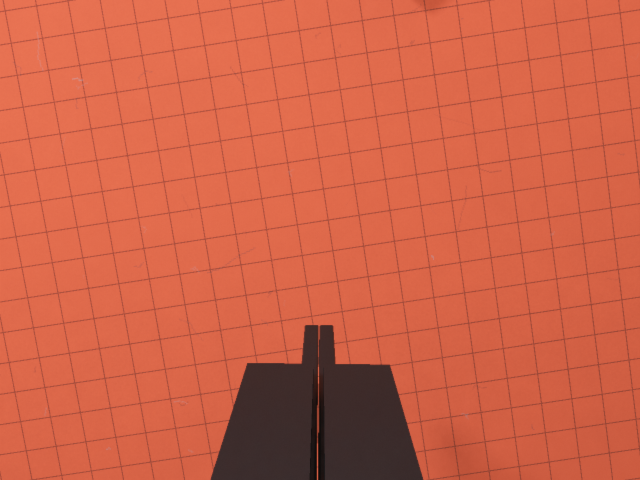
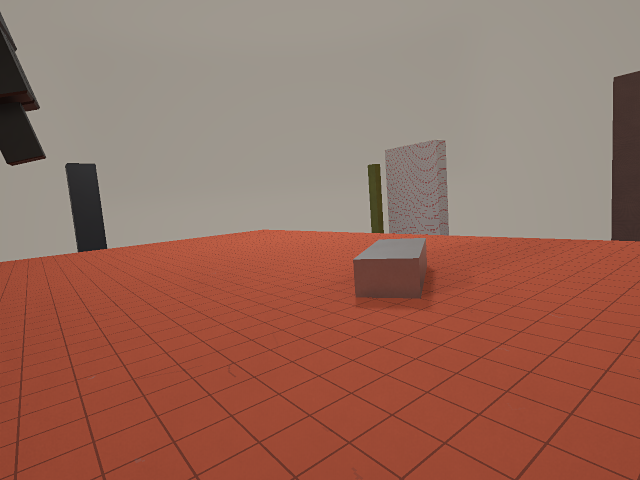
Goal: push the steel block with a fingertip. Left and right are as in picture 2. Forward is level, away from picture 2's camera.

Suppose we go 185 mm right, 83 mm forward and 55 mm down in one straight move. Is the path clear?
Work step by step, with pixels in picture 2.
Path of the gripper's tip: (27, 161) to (385, 231)
Height above the table: 91 mm to 36 mm
Nothing is in the way.
Answer: Yes
